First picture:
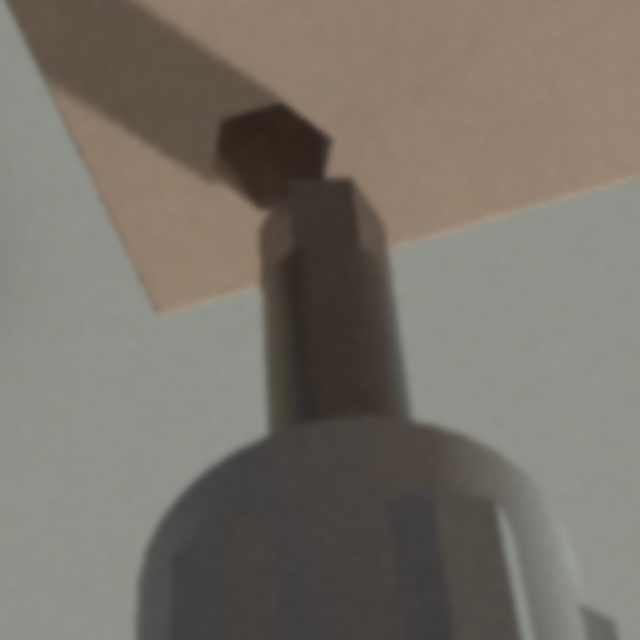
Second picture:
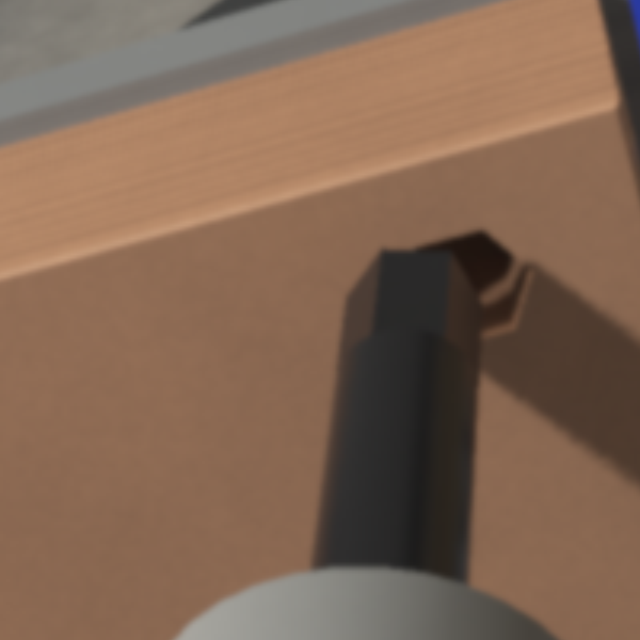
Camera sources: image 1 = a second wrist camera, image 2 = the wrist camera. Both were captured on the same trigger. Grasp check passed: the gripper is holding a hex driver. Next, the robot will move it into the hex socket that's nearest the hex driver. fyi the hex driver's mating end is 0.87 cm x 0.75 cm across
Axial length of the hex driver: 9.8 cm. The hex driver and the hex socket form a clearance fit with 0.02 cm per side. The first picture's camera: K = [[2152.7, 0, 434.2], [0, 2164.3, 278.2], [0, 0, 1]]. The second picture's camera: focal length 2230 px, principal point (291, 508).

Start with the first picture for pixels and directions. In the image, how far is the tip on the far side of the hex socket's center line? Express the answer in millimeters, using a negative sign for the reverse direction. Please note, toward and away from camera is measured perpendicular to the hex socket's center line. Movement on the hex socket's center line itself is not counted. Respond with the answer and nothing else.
2.0

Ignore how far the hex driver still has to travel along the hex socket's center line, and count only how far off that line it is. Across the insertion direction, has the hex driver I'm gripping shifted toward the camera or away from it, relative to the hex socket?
It has shifted away from the camera.
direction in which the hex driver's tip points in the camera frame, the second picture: [0.09, -0.63, 0.77]

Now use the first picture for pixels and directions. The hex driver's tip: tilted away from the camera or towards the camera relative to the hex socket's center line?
away

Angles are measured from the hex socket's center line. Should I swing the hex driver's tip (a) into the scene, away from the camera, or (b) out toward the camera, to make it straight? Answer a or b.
b
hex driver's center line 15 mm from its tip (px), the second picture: (401, 438)
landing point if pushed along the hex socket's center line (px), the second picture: (413, 257)
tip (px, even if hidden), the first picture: (321, 222)

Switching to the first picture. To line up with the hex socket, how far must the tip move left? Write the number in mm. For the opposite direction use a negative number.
3.7
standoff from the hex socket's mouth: 4.9 mm
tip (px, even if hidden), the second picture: (414, 296)
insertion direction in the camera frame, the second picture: [0.03, -0.59, 0.81]
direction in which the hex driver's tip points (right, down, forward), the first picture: [-0.09, -0.51, 0.85]
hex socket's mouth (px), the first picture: (271, 157)

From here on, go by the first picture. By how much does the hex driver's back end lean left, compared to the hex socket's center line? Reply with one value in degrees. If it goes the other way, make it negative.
-4
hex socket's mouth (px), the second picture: (465, 289)
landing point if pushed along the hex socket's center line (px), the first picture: (322, 185)
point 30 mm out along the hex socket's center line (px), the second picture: (485, 567)
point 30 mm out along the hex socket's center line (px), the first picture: (252, 420)

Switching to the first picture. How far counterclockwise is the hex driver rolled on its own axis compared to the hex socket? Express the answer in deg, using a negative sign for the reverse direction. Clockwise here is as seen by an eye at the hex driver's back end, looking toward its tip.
-18
